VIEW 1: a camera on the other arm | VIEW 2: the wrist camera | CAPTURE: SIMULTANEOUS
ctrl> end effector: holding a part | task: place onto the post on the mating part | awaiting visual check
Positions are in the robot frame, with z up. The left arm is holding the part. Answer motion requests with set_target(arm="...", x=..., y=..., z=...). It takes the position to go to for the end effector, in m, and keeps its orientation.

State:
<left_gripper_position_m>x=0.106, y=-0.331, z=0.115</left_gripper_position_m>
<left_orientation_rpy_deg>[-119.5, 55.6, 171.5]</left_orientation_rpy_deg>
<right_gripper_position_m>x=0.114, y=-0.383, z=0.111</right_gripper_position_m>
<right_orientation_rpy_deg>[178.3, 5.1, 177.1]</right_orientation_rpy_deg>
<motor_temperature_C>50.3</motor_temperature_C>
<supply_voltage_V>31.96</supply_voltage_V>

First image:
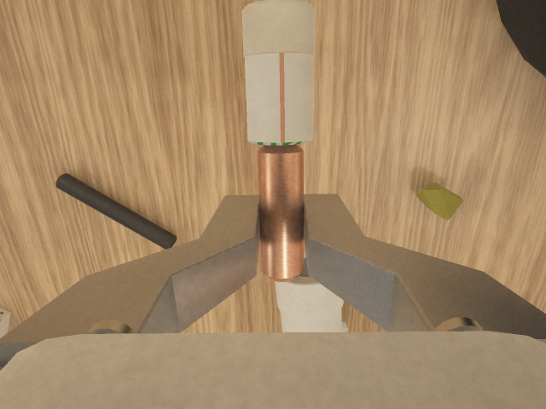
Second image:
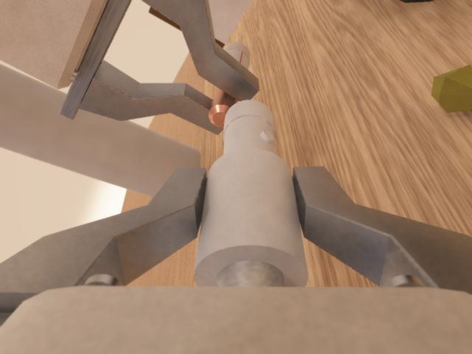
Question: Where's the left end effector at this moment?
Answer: x=0.106, y=-0.331, z=0.115

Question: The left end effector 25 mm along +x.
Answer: set_target(arm="left", x=0.131, y=-0.331, z=0.115)

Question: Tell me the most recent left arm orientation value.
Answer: [-119.5, 55.6, 171.5]
